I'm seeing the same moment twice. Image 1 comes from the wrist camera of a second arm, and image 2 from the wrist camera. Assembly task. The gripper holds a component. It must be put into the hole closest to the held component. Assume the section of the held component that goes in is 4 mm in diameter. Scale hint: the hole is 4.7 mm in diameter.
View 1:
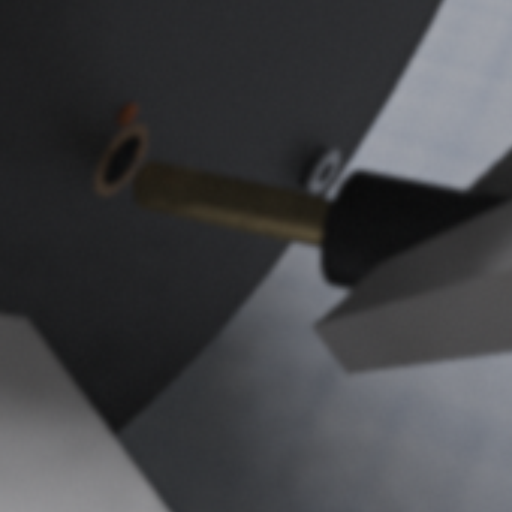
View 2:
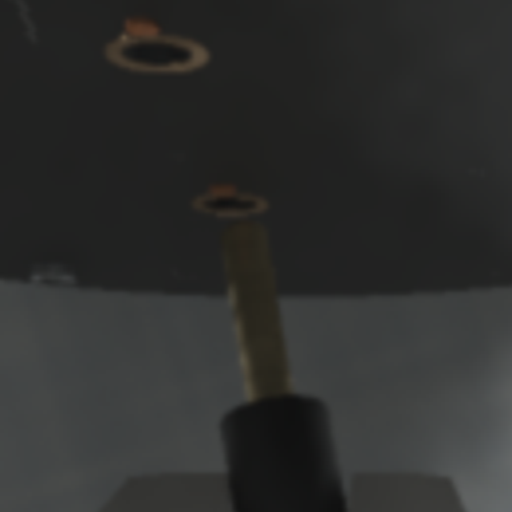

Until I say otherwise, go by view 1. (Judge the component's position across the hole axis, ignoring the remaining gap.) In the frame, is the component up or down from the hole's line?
It's down from the line in the frame.
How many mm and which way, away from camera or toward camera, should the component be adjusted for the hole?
2.1 mm toward the camera.
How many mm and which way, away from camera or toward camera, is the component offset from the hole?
2.1 mm away from the camera.
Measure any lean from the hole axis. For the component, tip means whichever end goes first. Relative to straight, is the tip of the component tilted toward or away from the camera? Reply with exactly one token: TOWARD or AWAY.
AWAY
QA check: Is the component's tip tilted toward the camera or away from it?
The tip is tilted 5.1° away from the camera.
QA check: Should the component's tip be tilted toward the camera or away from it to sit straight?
The tip should be tilted 5.1° toward the camera.
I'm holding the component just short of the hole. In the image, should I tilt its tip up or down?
Up
